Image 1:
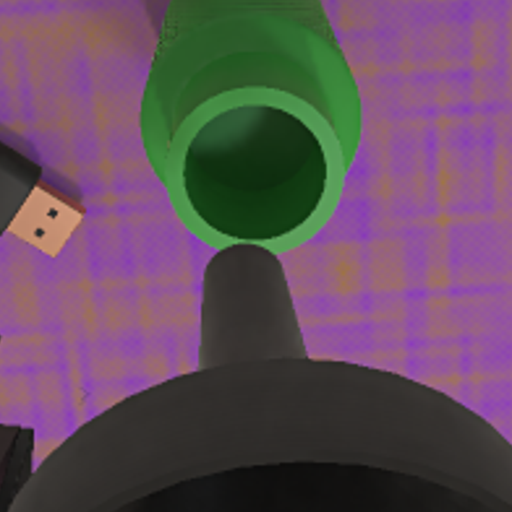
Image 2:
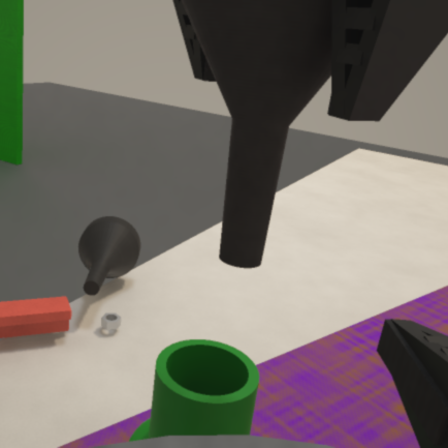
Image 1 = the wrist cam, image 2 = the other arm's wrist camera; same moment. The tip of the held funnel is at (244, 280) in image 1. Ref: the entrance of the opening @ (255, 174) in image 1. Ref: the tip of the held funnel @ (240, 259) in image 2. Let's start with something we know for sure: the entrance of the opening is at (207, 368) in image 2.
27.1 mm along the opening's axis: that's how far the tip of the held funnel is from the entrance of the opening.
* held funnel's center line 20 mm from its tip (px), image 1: (253, 370)
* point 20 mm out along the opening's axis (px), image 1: (258, 228)
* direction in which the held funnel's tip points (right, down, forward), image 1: [-0.06, -0.38, 0.92]
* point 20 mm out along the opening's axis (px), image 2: (217, 289)
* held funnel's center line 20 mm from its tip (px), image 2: (253, 167)
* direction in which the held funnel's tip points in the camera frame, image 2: [-0.11, 0.96, 0.27]
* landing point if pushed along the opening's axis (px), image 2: (224, 368)
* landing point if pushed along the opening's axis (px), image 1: (241, 199)

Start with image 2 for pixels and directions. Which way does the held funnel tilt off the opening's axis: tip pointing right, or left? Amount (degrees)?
0°

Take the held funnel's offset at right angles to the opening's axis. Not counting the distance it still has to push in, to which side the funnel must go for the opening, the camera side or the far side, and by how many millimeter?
To the camera side, 1.0 mm.

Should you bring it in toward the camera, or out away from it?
In toward the camera

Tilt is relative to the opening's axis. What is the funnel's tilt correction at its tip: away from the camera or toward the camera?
The tip needs 3° away from the camera.

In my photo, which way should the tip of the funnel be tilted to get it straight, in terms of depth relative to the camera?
Away from the camera

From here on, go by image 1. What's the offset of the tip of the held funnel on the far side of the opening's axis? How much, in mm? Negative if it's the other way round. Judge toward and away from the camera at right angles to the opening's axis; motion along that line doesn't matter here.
3.4

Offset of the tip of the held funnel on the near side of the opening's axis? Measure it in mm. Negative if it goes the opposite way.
-3.4
